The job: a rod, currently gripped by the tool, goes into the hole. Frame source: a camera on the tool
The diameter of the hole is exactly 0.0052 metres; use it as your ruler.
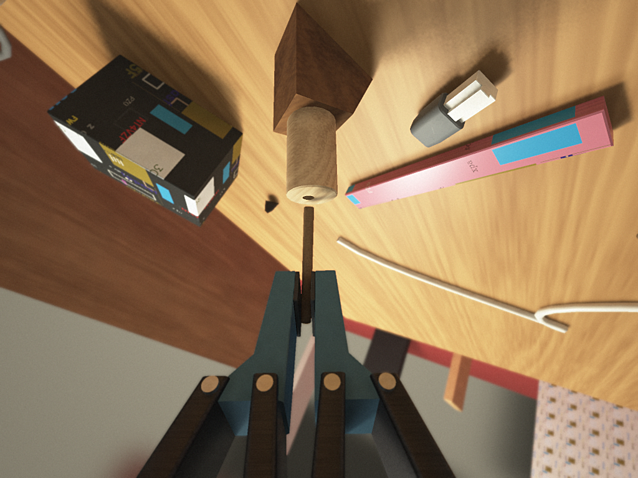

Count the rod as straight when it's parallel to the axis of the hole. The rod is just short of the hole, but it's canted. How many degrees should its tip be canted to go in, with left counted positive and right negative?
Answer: +2°
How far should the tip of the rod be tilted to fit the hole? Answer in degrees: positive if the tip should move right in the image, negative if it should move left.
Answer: -2°
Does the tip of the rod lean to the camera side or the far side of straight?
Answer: It leans to the camera side, by 11°.
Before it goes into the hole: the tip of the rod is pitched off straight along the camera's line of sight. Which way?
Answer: Toward the lens
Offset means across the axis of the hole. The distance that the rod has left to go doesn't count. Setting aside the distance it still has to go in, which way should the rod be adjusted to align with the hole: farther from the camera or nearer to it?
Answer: Nearer
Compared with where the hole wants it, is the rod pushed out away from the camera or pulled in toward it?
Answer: Pushed out
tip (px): (308, 206)
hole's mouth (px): (308, 197)
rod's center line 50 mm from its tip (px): (306, 318)
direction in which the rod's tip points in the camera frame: [0.03, -1.00, 0.01]
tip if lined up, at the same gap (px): (308, 203)
